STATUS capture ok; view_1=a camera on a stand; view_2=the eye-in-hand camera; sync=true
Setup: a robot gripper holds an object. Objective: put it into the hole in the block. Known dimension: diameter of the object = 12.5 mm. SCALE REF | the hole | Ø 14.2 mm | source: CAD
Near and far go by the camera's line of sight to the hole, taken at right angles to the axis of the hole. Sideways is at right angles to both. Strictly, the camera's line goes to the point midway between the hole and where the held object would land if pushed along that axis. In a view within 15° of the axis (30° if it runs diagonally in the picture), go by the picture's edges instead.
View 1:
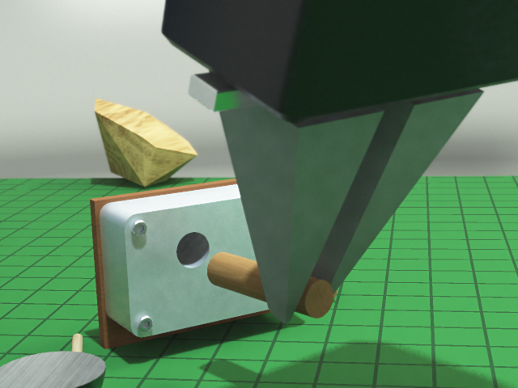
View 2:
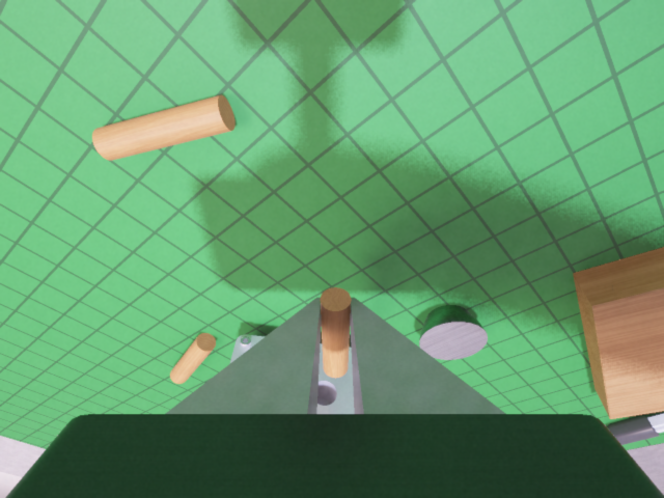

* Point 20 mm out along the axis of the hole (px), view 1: (217,261)
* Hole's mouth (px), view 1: (193,250)
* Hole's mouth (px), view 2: (324,392)
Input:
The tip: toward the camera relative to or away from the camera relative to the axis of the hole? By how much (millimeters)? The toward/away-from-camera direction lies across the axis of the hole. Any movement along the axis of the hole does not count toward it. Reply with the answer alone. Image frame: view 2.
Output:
Away, 2 mm
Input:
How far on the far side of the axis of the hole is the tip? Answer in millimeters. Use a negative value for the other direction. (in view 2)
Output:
2
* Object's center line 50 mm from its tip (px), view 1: (315,298)
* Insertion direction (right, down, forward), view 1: [-0.51, -0.15, 0.85]
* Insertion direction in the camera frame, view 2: [-0.16, 0.72, 0.68]
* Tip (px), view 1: (220,269)
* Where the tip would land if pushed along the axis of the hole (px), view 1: (188,254)
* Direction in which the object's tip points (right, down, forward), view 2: [0.00, 0.73, 0.68]
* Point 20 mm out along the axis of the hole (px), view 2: (329,374)
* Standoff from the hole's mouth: 26 mm
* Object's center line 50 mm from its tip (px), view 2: (335,302)
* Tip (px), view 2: (335,366)
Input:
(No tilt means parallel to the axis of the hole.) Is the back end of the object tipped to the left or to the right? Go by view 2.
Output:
left
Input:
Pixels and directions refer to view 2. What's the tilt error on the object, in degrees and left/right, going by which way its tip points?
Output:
9° right
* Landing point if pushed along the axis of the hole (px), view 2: (327,390)
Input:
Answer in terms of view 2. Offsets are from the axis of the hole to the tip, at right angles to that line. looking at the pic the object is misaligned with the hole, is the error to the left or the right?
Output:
to the right
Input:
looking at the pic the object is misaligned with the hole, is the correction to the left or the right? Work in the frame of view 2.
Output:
to the left
